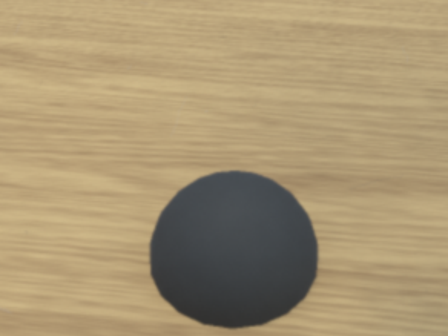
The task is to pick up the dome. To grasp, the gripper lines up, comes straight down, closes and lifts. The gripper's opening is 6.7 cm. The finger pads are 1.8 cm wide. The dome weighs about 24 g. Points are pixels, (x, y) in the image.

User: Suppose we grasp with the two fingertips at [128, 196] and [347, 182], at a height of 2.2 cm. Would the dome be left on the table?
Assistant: Yes.
